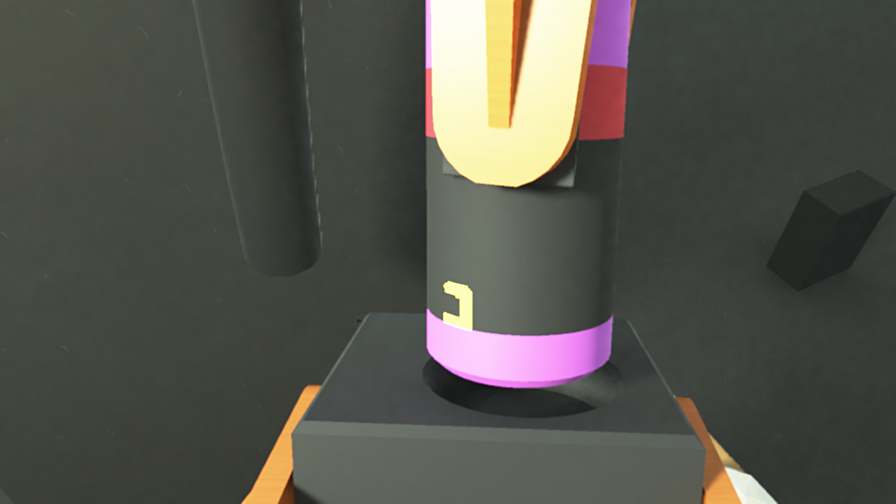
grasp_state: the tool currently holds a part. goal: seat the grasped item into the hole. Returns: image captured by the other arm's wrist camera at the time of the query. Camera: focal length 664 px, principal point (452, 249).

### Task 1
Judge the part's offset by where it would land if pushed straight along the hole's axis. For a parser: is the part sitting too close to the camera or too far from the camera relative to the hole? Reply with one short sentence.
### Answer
It is too close to the camera.
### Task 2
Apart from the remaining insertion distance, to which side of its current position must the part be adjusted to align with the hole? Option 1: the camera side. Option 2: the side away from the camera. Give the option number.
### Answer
2
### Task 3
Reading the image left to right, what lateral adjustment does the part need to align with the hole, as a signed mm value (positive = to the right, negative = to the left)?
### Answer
+0.9 mm
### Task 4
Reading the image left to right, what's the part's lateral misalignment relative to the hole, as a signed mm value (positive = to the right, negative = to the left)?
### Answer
-0.9 mm
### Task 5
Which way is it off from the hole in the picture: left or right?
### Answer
Left
